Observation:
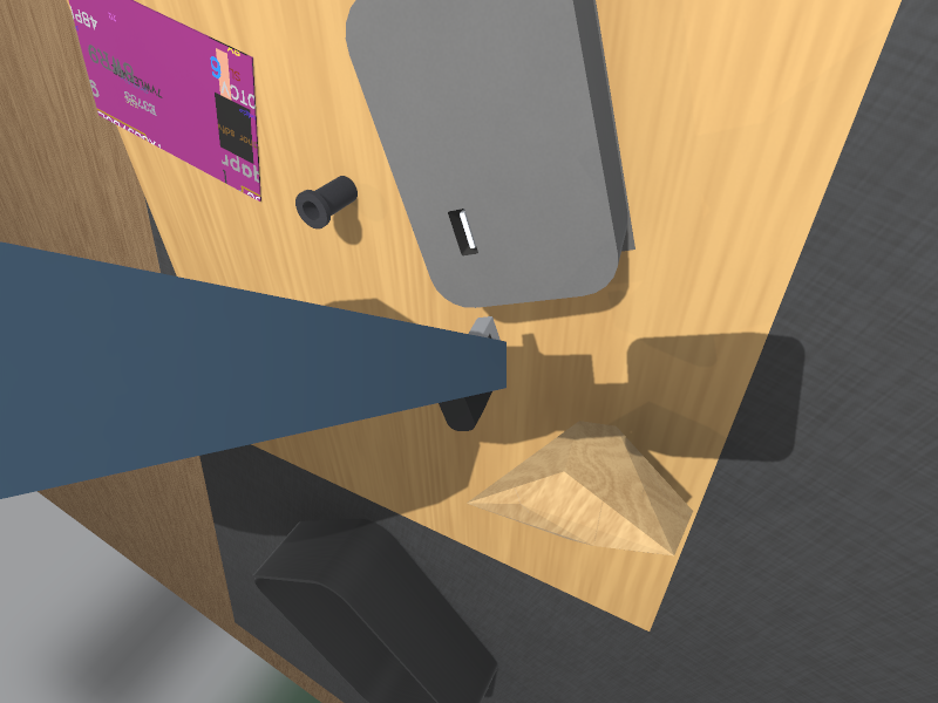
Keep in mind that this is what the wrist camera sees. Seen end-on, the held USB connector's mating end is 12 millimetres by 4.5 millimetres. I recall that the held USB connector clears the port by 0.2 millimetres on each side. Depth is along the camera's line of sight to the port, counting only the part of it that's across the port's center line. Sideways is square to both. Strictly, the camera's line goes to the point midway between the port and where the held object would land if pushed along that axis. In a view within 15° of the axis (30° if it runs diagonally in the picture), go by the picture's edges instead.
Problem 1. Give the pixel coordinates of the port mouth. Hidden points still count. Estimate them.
[463, 232]
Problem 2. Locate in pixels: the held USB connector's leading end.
[491, 335]
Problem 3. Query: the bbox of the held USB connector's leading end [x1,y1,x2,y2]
[476, 315, 505, 354]
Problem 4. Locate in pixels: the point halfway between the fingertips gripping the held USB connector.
[474, 364]
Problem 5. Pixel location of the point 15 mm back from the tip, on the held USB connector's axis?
[474, 368]
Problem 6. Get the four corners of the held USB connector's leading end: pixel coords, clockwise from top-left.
[476, 317], [492, 315], [505, 353], [490, 354]
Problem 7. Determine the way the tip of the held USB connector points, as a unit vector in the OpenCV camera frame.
[0.31, -0.57, 0.76]
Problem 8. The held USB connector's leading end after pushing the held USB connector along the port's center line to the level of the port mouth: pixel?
[497, 322]
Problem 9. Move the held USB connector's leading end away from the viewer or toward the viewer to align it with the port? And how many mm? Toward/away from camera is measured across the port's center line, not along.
18.2 mm toward
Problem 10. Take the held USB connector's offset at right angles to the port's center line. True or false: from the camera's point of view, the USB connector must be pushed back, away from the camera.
False
